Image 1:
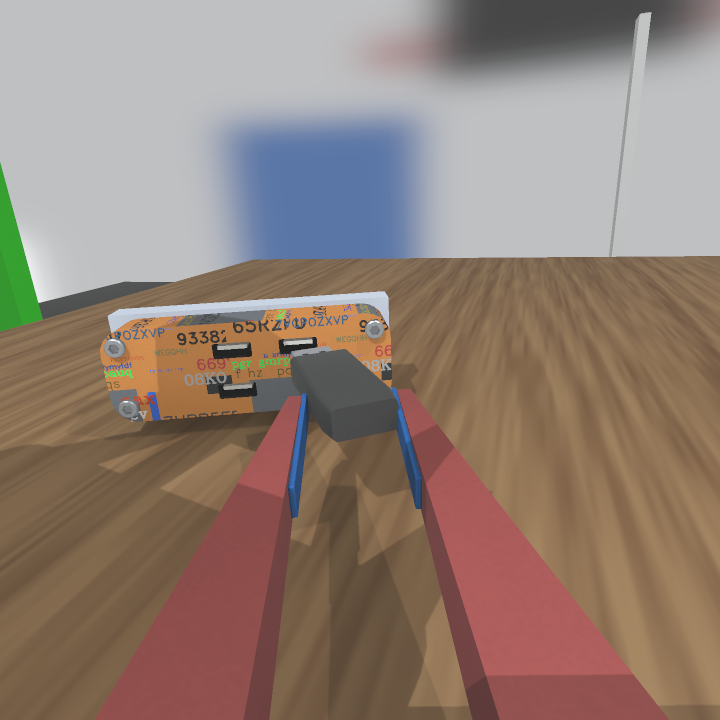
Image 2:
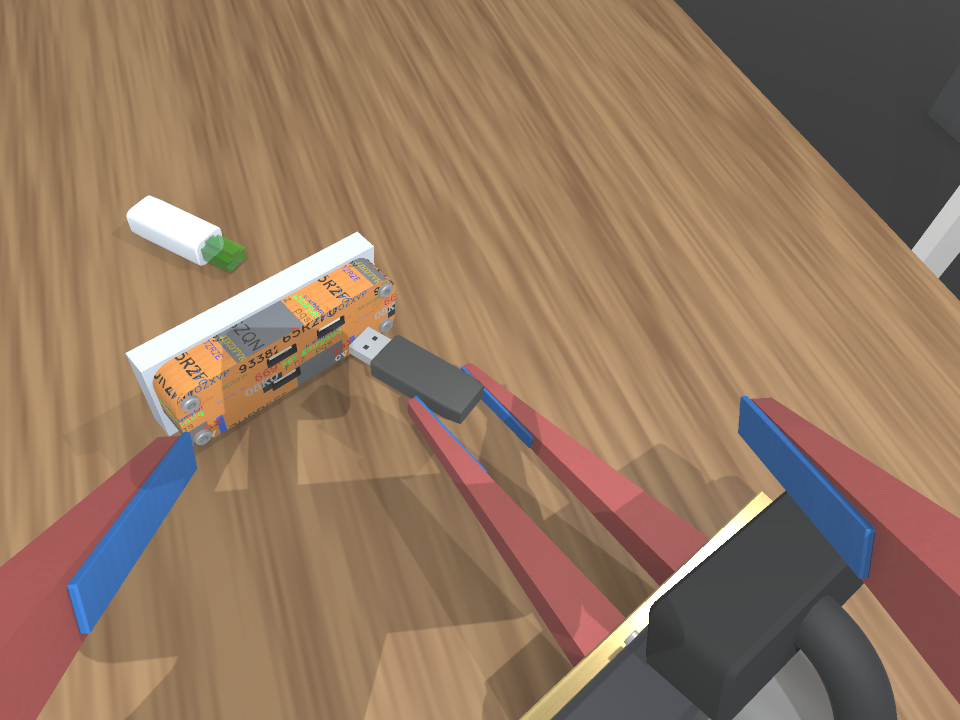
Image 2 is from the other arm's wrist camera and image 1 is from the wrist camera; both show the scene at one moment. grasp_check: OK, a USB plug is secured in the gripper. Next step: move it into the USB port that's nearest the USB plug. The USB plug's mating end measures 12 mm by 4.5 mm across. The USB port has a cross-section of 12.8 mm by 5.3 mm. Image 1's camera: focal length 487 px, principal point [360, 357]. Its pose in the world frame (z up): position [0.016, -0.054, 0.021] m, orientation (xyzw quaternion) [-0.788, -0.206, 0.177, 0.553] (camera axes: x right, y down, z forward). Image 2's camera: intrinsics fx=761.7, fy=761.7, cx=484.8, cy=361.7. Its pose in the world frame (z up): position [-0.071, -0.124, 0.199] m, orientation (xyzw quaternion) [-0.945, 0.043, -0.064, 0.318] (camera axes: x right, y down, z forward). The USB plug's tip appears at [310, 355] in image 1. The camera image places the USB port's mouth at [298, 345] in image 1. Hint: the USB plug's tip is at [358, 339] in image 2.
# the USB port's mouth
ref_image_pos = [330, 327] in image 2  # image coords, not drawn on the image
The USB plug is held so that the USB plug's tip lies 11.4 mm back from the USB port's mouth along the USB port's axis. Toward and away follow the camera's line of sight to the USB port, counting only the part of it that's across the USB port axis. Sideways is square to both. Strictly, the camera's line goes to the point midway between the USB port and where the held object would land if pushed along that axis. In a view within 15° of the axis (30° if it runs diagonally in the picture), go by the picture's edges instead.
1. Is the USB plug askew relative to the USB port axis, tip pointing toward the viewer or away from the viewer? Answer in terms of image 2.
Toward
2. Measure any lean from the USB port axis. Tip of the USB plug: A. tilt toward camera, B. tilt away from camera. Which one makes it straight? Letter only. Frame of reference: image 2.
B
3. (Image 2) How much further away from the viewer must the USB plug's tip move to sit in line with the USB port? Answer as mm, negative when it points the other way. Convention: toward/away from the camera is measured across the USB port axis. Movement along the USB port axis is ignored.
-1.7
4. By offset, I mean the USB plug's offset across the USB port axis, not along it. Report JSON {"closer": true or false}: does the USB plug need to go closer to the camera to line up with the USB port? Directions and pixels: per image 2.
{"closer": true}
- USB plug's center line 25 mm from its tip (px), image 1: [332, 381]
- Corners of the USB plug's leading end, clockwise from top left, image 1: [290, 351], [328, 345], [329, 359], [292, 364]
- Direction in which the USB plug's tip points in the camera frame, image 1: [-0.33, -0.28, 0.90]
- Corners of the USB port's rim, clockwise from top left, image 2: [316, 330], [344, 314], [344, 323], [317, 339]
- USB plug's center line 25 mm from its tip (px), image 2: [412, 370]
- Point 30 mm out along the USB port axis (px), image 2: [380, 376]
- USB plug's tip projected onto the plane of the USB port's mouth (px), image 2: [340, 321]
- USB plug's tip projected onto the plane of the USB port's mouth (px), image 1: [310, 344]
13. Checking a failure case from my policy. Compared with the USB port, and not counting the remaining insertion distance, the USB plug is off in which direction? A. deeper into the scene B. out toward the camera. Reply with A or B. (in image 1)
B
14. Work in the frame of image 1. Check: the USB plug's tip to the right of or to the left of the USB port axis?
Right
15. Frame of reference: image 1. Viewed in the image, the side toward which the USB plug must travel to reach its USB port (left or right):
Left
